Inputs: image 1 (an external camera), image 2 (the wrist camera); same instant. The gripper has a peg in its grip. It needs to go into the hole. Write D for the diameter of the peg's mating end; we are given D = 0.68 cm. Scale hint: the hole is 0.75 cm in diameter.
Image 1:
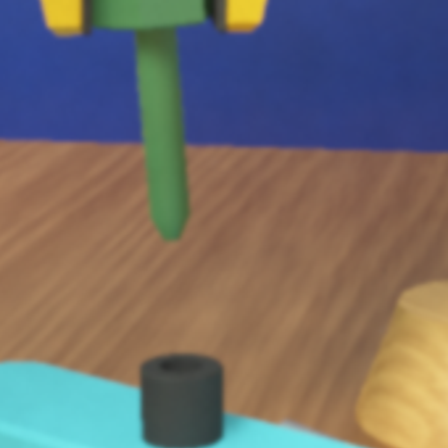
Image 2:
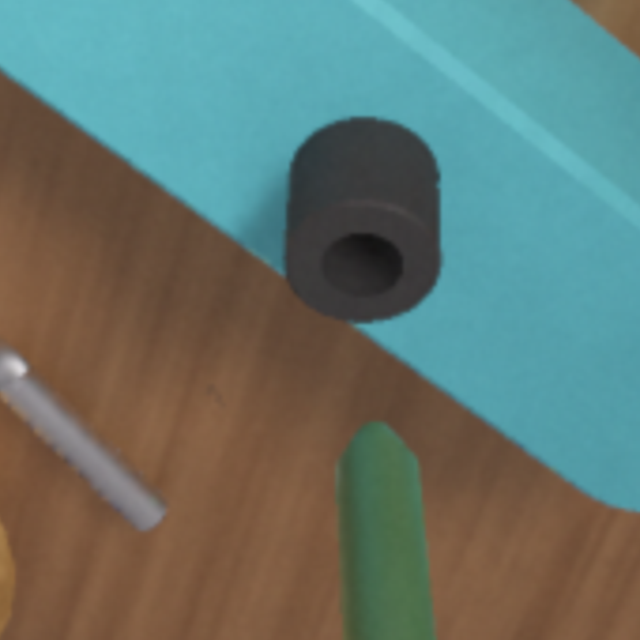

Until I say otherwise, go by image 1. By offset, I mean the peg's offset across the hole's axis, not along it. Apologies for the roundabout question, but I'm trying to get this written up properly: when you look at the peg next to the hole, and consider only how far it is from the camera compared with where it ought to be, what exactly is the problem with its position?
It's too close to the camera
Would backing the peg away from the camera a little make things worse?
No
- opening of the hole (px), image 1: [181, 365]
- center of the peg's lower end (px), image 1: [172, 239]
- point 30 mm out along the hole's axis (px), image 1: [178, 193]
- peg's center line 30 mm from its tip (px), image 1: [157, 58]
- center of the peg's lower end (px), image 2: [374, 435]
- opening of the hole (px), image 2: [362, 265]
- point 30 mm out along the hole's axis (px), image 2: [357, 513]
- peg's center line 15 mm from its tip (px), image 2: [384, 576]
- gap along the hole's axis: 2.25 cm
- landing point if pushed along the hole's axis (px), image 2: [375, 256]
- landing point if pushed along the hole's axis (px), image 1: [174, 367]
